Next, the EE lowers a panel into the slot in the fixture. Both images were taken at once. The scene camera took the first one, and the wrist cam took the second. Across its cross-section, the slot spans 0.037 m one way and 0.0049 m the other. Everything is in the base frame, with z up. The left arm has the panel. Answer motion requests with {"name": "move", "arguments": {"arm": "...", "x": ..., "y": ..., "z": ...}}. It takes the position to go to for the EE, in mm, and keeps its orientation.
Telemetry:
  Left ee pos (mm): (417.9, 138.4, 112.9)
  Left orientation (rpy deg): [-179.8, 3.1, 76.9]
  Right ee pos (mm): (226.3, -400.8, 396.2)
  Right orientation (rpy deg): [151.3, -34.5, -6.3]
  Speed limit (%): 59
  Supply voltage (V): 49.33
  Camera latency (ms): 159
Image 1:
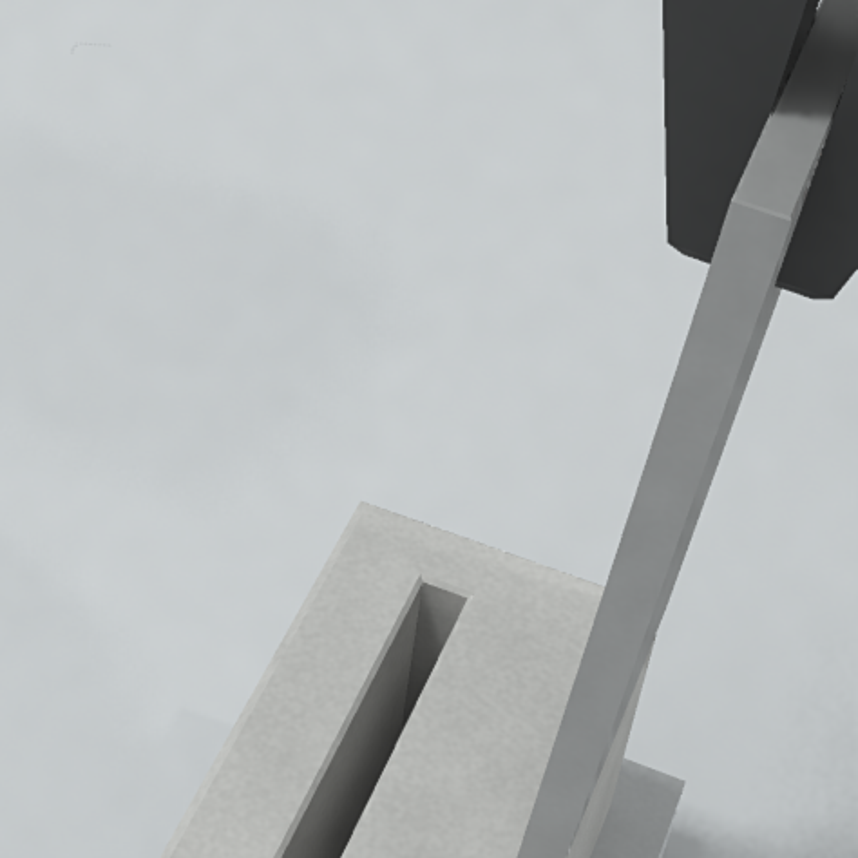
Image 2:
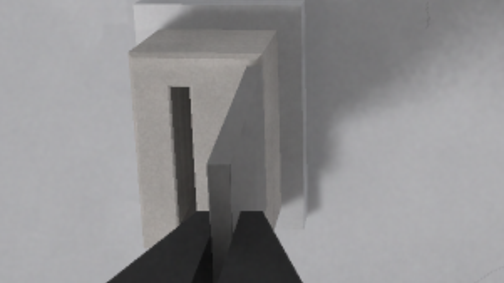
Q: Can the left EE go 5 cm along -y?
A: {"name": "move", "arguments": {"arm": "left", "x": 417.9, "y": 88.4, "z": 112.9}}
